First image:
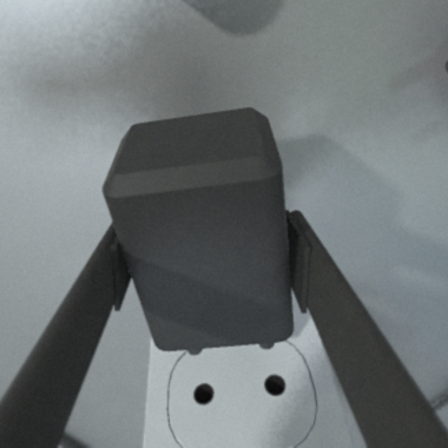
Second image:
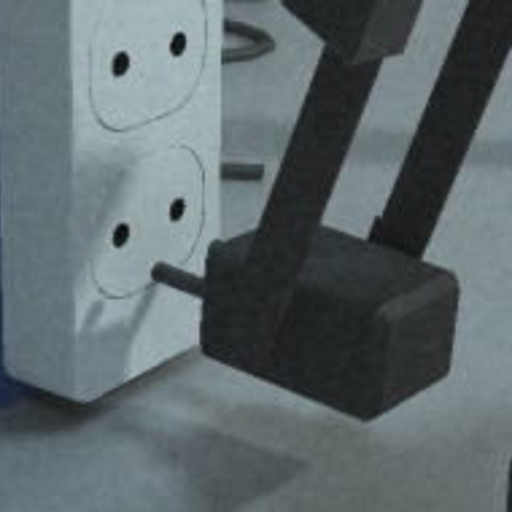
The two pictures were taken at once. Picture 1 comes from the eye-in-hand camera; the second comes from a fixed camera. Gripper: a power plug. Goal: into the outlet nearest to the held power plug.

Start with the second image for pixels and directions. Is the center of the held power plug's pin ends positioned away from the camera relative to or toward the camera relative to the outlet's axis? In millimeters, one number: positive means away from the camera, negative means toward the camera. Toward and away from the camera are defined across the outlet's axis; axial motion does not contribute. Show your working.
The second image: tip at (184,258), outlet at (149,222)
The first image: tip at (230,346), outlet at (239,389)
Let g be the gap along the axis, d the offset away from the second image's camera, and s the offset downward in the second image
s ≈ 5.4 mm
In the second image it looks 9.7 mm out along the axis: 0.8 g + 0.6 d = 9.7
In the first image it looks 0.5 mm across the axis (right is positive): -0.81 d + 0.58 s = 0.5
Solving: g = 9.7 mm, d = 3.2 mm
Answer: +3.2

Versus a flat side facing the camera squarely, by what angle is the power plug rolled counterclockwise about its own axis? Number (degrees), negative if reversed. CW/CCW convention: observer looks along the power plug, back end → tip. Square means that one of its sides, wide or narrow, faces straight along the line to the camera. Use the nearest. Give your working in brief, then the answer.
Across its tip, its midline runs from (184,267) to (185,250)
Square to the camera, that would run from (181,267) to (188,249)
So it's rolled about 29° counterclockwise
Answer: +29

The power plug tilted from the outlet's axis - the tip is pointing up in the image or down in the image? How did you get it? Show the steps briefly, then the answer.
Tip at (184,258)
50 mm back along its center line: (370,330)
If it were straight, that would be at (373,317)
The difference has a component of 13.0 px down in the image
At about 4.84 px/mm, that's 13.0 / 4.84 = 2.7 mm
Its back end leans asin(2.7 / 50) = 3° that way, so its tip points up in the image
Answer: up

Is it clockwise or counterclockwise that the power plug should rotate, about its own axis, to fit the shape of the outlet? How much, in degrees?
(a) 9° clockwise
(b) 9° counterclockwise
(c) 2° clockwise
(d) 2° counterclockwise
d
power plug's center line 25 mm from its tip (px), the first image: (217,279)
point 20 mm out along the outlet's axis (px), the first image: (228,345)
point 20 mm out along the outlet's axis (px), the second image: (221,244)
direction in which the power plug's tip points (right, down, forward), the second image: [-0.85, -0.27, 0.46]
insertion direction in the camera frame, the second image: [-0.86, -0.21, 0.46]
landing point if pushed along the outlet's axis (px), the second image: (150,248)
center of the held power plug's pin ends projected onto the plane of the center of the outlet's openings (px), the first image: (235,366)
